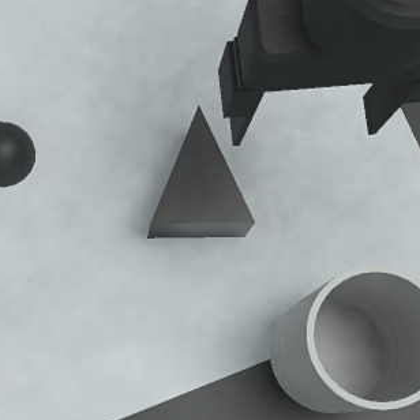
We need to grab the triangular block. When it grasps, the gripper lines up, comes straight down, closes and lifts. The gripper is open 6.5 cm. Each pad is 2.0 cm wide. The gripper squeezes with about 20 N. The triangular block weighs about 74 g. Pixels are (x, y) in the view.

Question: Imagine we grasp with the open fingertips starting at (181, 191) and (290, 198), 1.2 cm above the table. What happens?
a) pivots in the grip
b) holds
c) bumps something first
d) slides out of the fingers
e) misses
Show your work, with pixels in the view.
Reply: Way in: a finger hits the triangular block at (185, 163).
Answer: c
